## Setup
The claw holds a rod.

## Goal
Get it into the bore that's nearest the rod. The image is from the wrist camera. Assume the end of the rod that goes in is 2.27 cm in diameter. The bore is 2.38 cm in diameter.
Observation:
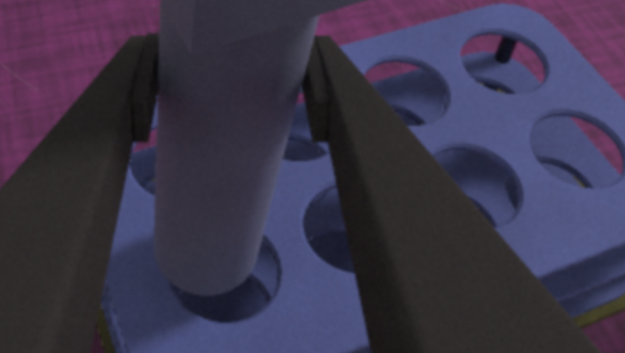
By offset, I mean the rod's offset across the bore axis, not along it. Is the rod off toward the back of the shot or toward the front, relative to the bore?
Toward the back
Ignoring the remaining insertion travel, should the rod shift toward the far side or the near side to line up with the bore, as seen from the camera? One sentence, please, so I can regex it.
It should shift toward the near side.
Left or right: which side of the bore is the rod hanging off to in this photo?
left
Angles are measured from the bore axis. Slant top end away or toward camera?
away
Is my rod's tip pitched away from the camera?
Yes.
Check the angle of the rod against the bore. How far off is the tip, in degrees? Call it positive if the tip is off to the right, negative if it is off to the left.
-3°
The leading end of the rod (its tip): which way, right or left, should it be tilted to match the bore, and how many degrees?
Right, 3°
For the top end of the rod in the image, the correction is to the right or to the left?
left
